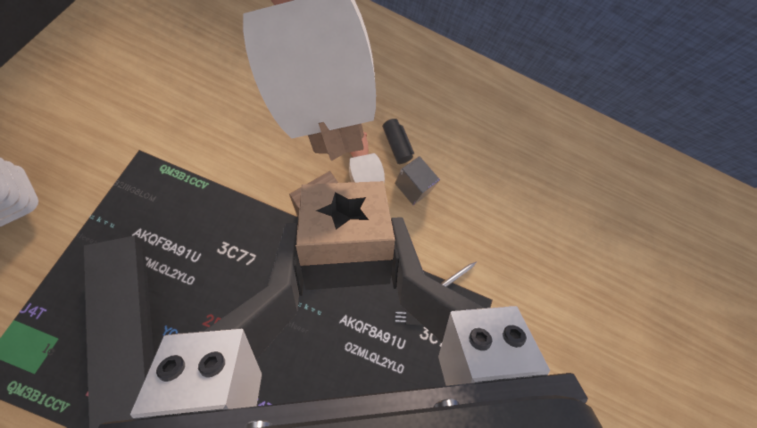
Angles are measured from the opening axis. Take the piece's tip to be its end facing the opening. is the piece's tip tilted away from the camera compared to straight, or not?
no
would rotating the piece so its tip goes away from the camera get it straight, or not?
yes
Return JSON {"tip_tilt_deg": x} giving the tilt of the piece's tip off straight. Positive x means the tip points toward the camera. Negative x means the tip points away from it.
{"tip_tilt_deg": 10}
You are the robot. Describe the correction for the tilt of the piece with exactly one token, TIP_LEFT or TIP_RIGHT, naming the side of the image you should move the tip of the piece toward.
TIP_LEFT
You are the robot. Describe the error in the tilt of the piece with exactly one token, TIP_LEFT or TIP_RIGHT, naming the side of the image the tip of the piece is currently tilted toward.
TIP_RIGHT
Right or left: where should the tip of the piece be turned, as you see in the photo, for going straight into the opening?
left
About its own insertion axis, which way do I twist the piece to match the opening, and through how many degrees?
Counterclockwise, through 4 degrees.
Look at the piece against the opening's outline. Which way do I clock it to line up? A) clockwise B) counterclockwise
B
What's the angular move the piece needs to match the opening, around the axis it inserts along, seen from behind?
4 degrees counterclockwise
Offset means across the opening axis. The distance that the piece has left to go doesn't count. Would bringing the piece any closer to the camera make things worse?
No
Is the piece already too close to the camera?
No
